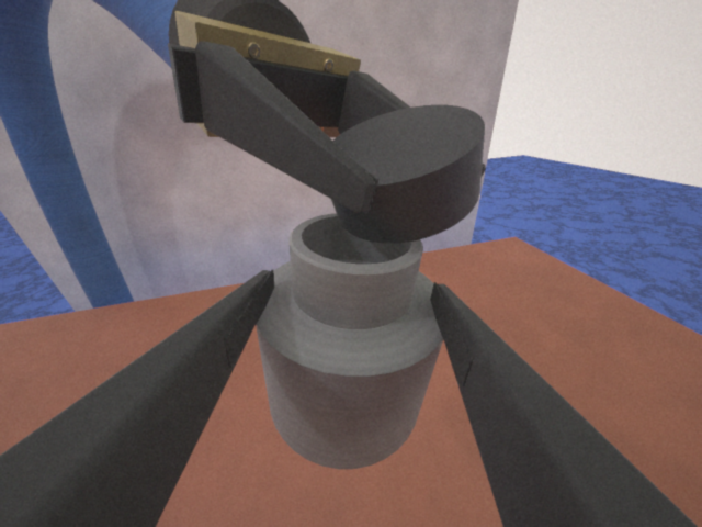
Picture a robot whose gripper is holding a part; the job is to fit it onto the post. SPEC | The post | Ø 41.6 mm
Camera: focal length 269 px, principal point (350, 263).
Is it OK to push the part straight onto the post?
No. Swing the part's tail end 17° right and 18° to the far side, pivoting on its leading end. Shift the part 13.5 mm left and 15.2 mm to the near side. Then slide it straight on.
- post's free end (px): (356, 235)
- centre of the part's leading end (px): (403, 195)
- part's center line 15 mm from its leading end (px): (396, 153)
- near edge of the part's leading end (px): (409, 242)
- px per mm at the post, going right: 3.2
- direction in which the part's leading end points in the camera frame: [0.27, 0.67, 0.69]
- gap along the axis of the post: 9.5 mm
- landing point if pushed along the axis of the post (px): (399, 222)
